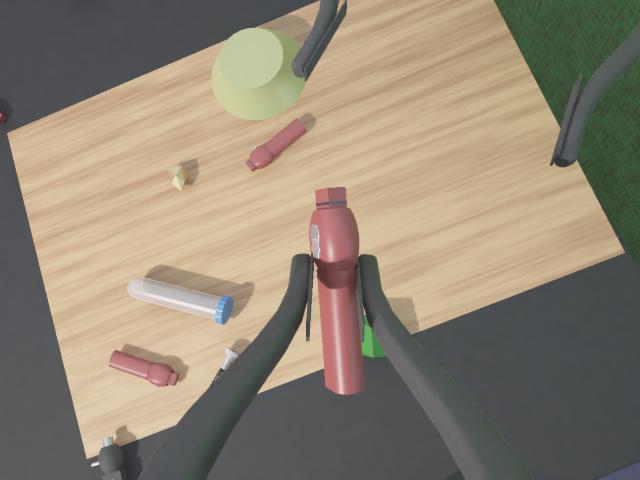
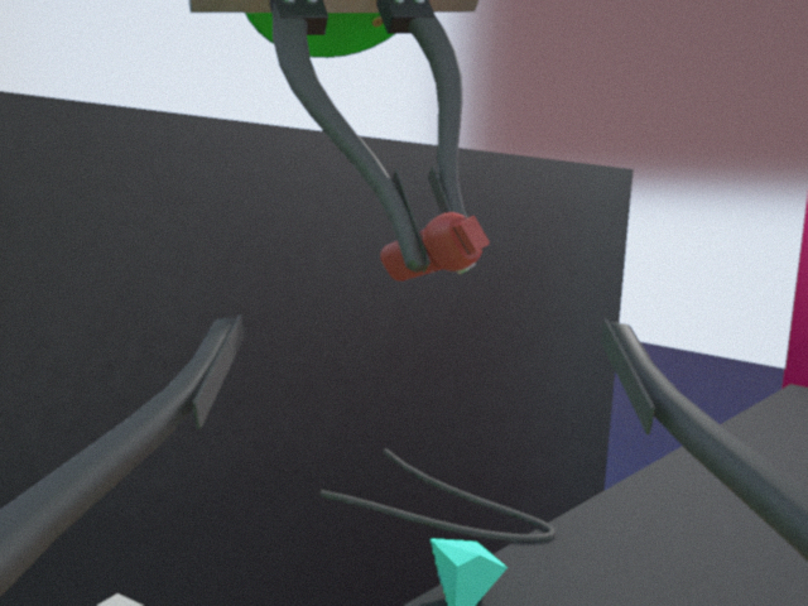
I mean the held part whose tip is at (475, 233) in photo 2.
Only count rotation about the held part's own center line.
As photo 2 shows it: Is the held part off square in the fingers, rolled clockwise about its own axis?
No
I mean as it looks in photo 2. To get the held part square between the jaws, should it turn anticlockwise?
No
